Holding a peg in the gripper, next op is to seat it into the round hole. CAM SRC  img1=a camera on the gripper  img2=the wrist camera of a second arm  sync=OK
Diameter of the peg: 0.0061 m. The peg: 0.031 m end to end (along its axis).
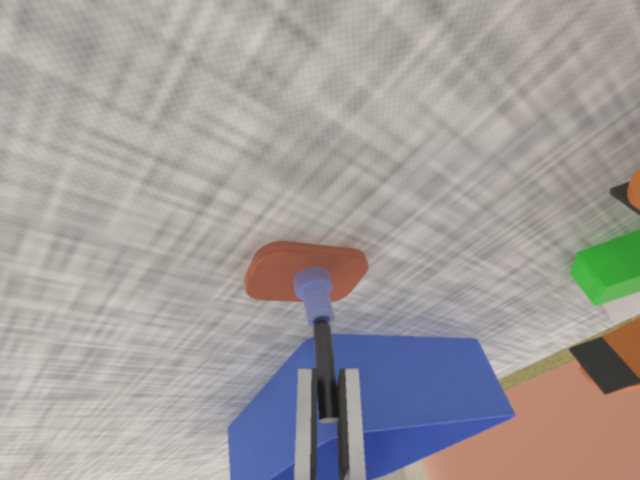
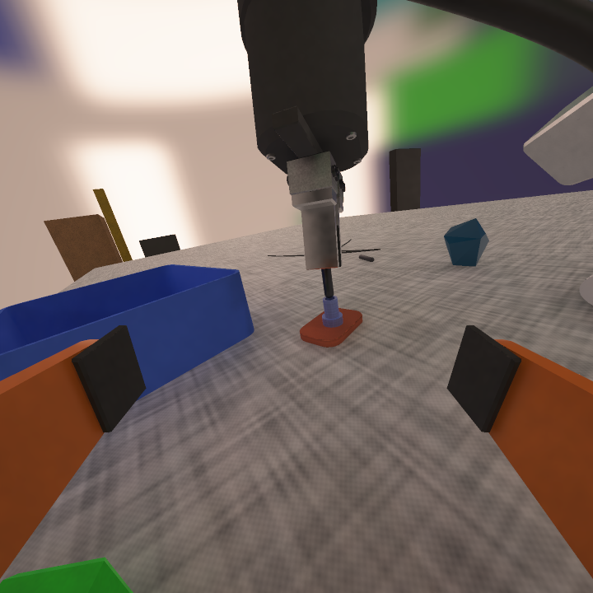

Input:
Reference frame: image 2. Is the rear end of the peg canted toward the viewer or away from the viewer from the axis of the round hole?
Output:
Away
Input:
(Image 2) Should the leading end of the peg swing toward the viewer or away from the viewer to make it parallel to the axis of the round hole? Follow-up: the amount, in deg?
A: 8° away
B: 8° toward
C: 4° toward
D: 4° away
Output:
A
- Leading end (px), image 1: (321, 321)
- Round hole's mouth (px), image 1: (321, 320)
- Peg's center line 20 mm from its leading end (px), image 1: (326, 381)
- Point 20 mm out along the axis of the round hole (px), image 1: (335, 378)
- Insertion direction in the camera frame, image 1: [-0.21, -0.76, 0.62]
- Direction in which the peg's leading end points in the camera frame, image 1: [-0.07, -0.79, 0.61]
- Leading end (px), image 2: (329, 298)
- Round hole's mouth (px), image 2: (329, 298)
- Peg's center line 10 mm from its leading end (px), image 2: (327, 282)
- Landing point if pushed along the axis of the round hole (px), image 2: (329, 298)
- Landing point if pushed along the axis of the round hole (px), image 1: (321, 320)
